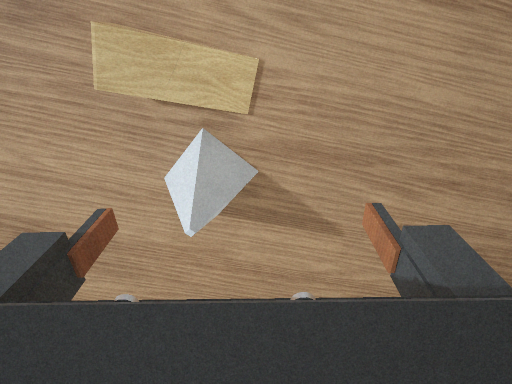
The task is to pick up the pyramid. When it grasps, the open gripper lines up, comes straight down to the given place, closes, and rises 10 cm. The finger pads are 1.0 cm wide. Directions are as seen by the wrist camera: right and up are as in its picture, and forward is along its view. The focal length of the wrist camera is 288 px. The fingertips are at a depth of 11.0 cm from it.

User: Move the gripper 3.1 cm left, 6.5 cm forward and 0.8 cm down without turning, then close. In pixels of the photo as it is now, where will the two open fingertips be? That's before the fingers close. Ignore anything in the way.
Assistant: (117, 221) and (272, 218)

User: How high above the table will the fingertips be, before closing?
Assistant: 6.7 cm

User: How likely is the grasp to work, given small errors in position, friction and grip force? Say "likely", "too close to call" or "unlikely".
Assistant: too close to call

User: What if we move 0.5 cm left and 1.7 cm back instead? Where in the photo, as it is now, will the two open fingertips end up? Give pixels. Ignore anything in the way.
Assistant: (77, 223) and (368, 217)

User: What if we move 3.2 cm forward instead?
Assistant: (147, 212) and (339, 208)

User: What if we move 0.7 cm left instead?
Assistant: (97, 218) and (343, 213)

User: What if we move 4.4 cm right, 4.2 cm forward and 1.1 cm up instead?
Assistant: (237, 191) and (417, 187)

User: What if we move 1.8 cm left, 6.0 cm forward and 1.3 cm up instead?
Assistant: (134, 187) and (293, 183)

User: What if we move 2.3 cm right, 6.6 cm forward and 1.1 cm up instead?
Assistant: (204, 191) and (360, 187)

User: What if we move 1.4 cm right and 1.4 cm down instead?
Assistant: (152, 255) and (400, 251)
